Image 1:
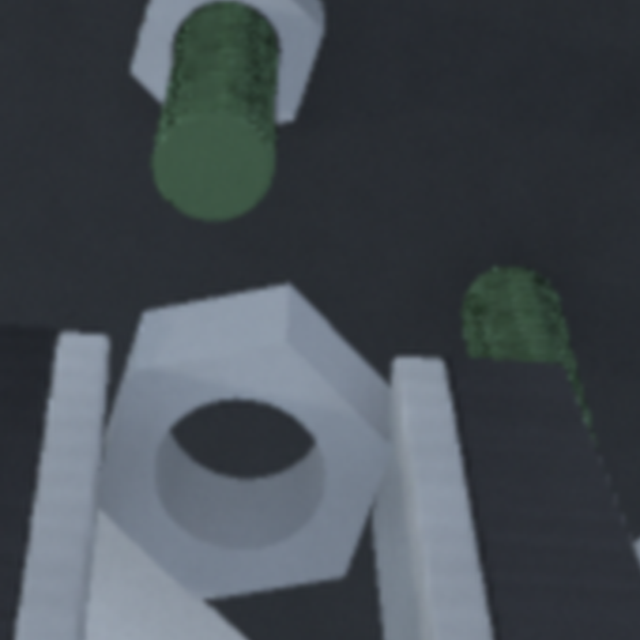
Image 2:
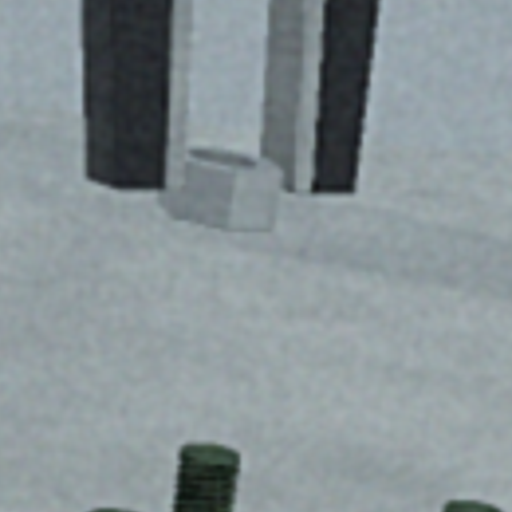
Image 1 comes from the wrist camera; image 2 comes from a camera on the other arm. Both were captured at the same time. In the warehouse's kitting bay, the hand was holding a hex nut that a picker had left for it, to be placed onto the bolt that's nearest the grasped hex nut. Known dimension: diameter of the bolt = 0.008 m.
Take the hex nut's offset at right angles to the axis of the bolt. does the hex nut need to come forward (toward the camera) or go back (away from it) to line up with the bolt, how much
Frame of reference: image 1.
forward, 0.8 mm
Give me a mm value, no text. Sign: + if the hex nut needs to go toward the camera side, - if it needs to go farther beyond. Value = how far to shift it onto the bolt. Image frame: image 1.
0.8
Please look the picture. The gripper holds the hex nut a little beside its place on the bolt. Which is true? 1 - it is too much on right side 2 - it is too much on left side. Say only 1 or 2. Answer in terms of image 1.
1
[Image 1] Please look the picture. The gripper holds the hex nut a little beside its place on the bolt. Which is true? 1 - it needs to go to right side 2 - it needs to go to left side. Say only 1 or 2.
2
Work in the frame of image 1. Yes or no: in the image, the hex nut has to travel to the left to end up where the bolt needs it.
Yes
